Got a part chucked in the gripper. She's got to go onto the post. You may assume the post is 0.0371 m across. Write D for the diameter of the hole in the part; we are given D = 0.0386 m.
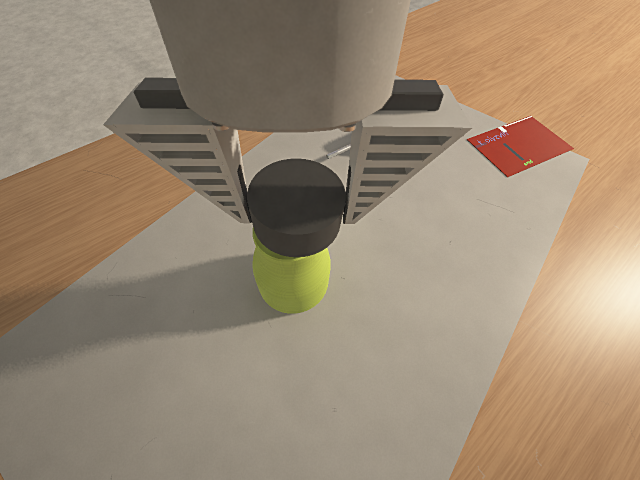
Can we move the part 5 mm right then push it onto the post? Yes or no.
No. That move goes the wrong way. Move the part 5 mm left. Then slide it straight on.
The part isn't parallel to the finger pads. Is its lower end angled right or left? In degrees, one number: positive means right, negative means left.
-3
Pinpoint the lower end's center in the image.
(297, 219)
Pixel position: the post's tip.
(288, 228)
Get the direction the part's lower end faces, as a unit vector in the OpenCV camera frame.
[-0.05, 0.54, 0.84]
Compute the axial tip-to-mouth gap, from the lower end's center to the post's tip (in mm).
8
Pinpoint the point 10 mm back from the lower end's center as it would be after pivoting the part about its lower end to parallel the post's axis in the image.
(296, 206)
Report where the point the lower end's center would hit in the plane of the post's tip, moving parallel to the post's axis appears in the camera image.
(297, 227)
